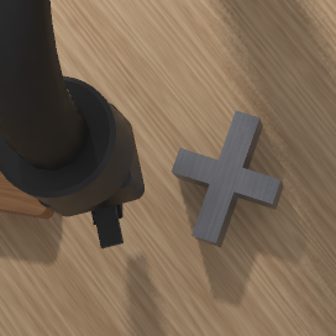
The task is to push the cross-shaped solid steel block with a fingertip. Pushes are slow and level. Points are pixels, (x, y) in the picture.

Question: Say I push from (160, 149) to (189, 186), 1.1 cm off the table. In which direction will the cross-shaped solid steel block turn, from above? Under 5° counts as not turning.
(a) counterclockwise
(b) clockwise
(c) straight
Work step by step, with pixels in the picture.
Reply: In the picture, it goes mostly down.
The center of mass is at (228, 179).
The push's line passes left of the center of mass.
Pushing down, left of the center of mass, turns it counterclockwise.
Answer: a
